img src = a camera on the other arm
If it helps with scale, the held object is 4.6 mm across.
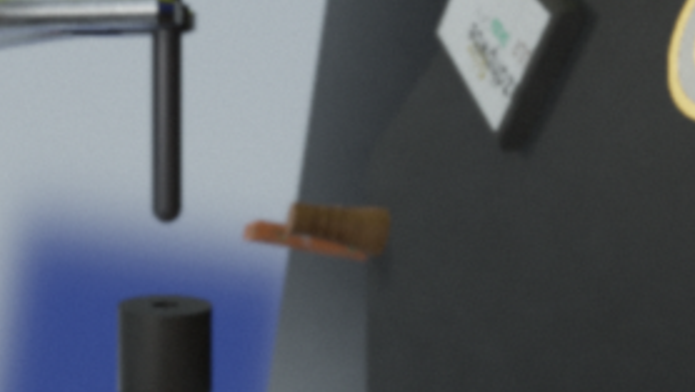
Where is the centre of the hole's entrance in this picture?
[165, 304]
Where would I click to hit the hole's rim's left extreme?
[150, 304]
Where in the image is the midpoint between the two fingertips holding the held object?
[186, 16]
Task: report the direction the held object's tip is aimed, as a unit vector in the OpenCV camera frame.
[0.00, 0.99, 0.16]
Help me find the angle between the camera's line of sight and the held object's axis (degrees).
83°
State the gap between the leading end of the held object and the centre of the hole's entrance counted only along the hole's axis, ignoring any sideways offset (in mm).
15.5 mm
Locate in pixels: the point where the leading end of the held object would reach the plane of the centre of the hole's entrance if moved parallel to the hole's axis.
[166, 325]
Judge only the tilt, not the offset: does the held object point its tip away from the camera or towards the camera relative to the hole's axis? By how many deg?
0°
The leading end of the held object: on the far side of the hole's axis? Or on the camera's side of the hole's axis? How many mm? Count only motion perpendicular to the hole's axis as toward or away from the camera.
Camera's side, 14.3 mm
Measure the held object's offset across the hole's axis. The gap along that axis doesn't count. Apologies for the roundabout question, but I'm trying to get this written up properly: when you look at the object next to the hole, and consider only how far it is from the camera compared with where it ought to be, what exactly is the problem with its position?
It's too close to the camera
